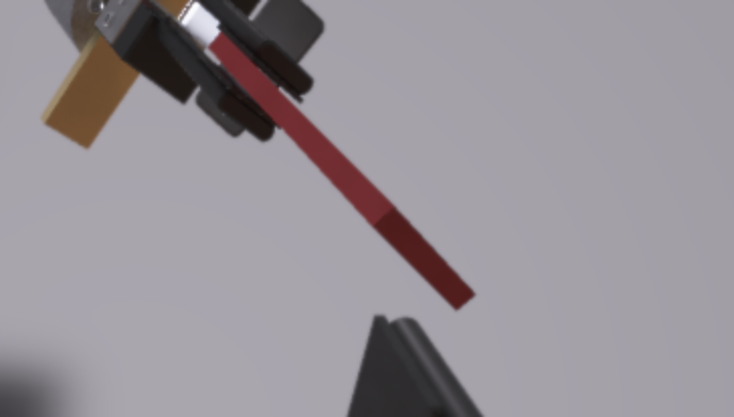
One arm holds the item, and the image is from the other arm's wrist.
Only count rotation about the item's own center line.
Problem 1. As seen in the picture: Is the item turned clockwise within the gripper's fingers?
yes
